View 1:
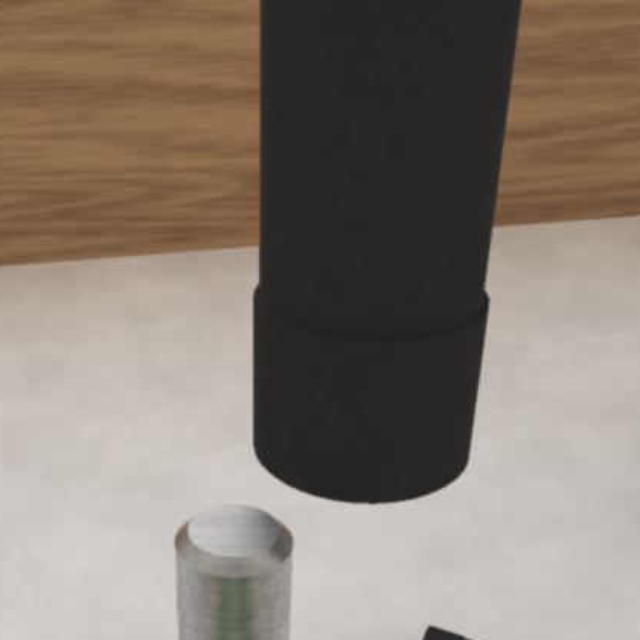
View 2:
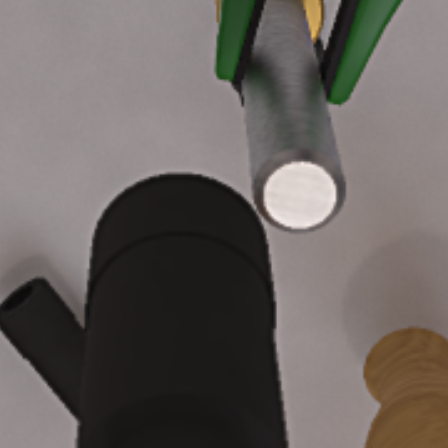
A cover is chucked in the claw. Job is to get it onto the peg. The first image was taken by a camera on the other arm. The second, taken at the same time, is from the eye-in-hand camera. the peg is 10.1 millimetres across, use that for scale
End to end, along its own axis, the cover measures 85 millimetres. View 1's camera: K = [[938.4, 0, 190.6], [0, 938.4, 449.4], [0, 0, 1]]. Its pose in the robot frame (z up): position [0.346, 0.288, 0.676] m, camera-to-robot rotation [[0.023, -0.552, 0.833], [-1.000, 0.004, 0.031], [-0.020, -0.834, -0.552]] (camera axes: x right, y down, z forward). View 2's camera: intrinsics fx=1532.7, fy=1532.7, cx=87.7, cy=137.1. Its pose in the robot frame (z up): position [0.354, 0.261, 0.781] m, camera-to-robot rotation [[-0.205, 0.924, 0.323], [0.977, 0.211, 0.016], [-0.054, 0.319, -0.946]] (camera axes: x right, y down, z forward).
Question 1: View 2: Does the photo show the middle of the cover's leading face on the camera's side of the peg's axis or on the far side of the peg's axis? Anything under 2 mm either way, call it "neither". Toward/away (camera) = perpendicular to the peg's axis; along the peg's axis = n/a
far side
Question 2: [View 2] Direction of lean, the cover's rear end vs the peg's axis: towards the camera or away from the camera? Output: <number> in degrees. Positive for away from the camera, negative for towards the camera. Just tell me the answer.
0
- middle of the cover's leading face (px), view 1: (359,447)
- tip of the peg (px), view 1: (233,529)
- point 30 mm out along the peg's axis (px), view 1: (233,167)
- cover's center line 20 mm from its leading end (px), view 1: (373,227)
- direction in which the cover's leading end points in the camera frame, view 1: [0.03, 0.86, 0.50]
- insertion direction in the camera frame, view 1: [0.02, 0.87, 0.50]
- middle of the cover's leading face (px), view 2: (179,252)
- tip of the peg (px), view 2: (299,195)
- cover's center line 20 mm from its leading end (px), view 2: (180,346)
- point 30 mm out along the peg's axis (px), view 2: (322,333)
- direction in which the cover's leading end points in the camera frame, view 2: [0.05, -0.38, 0.93]
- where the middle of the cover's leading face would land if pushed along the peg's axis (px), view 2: (179,239)
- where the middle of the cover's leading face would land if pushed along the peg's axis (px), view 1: (357,477)
